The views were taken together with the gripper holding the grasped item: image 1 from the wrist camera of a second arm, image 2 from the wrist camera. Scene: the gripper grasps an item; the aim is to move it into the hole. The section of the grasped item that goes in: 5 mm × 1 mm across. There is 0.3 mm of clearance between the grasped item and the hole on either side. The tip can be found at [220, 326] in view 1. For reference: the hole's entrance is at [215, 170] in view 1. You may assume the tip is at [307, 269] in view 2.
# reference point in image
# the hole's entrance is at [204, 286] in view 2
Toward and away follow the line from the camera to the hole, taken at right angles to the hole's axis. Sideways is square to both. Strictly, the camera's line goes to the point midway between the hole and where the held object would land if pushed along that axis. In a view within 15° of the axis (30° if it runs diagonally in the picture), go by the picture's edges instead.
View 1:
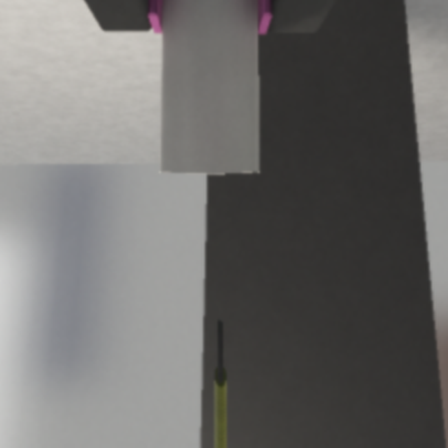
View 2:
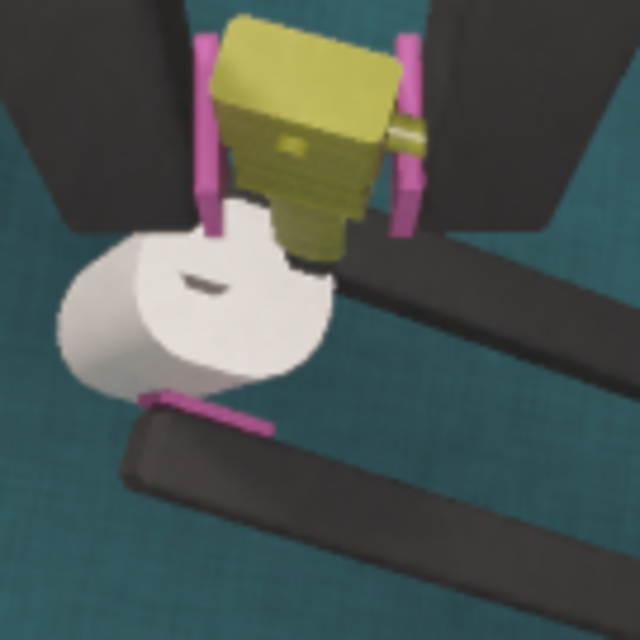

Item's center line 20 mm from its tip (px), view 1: [220, 426]
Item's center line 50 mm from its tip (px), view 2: [306, 117]
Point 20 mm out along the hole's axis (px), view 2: [254, 260]
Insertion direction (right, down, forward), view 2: [-0.32, 0.18, 0.93]
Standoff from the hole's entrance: 28 mm
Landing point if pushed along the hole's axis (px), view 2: [232, 303]
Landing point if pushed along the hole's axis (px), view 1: [220, 171]
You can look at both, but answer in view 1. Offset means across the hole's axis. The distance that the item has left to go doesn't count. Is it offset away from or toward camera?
Toward
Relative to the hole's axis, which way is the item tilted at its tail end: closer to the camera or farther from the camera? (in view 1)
Farther
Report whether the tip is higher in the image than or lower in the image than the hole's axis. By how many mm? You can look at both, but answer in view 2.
Lower, 3 mm
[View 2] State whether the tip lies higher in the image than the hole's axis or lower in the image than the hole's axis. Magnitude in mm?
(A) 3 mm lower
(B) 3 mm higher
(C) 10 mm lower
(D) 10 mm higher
A
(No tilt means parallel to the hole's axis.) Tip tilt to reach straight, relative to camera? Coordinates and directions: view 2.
13.4° toward the camera.
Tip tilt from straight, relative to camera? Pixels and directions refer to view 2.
13.4° away from the camera.
